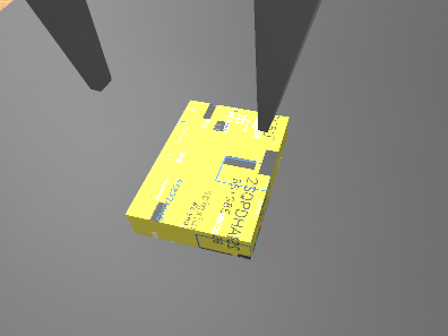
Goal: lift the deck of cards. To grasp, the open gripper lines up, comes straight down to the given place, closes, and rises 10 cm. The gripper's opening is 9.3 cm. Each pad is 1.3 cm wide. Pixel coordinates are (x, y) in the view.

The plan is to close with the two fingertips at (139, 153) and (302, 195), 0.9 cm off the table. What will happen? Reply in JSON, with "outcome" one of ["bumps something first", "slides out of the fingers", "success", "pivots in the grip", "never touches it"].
{"outcome": "success"}
